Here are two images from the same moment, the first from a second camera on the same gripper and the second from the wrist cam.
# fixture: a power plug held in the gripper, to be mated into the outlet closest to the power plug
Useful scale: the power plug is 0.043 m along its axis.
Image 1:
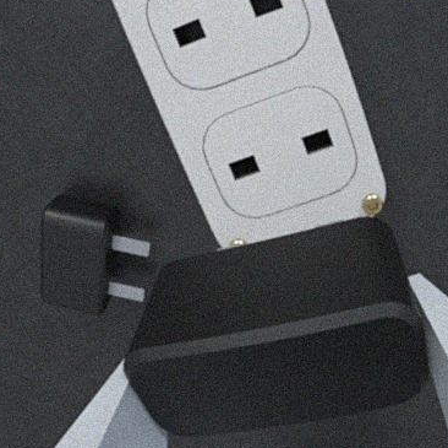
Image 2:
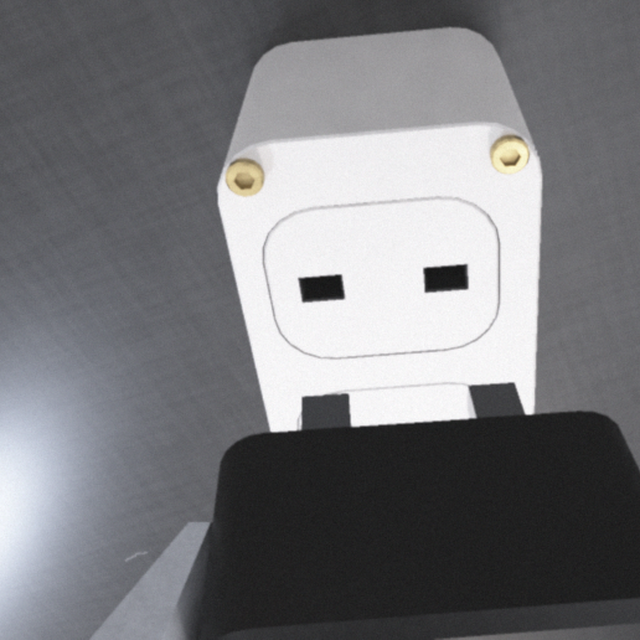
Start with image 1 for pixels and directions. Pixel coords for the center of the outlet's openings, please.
(280, 155)
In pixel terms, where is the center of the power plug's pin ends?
(281, 241)
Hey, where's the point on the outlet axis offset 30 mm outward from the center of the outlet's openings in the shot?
(283, 195)
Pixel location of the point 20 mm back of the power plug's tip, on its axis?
(279, 296)
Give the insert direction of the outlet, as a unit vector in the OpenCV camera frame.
[0.05, -0.35, 0.93]
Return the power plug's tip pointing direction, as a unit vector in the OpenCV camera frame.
[0.09, -0.41, 0.91]
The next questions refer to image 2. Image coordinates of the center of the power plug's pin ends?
(408, 398)
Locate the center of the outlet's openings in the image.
(383, 283)
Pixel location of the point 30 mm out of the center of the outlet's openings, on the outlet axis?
(388, 399)
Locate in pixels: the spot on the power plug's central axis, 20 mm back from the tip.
(426, 511)
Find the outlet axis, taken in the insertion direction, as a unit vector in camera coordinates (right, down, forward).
[-0.01, -0.59, 0.81]
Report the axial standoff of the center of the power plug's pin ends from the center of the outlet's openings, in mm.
37.7
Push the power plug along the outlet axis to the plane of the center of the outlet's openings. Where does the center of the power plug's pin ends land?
(398, 248)
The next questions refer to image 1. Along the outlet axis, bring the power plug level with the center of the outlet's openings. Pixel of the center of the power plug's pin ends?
(278, 180)
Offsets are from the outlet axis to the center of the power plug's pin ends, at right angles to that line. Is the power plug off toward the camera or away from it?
away
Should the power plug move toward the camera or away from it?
toward
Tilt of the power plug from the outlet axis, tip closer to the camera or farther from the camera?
Closer
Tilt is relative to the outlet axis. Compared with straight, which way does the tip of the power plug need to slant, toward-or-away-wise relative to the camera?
Away from the camera
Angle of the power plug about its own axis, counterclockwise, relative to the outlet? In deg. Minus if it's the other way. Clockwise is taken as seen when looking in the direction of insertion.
-3.6
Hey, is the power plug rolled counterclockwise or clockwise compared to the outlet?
Clockwise
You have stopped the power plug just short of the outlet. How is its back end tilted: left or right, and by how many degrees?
Left, 2.6°
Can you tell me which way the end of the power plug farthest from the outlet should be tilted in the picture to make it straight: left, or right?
Right
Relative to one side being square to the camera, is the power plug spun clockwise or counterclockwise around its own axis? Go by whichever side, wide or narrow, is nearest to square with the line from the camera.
Counterclockwise
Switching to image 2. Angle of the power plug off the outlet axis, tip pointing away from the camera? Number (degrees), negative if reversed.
2.9
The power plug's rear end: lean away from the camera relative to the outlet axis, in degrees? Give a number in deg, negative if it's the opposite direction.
-2.9
